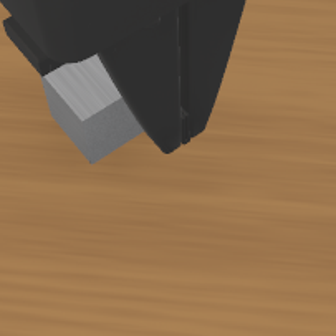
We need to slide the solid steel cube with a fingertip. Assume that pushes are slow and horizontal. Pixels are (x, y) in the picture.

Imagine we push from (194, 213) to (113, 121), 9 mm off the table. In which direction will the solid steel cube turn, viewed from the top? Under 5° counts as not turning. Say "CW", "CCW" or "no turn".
no turn
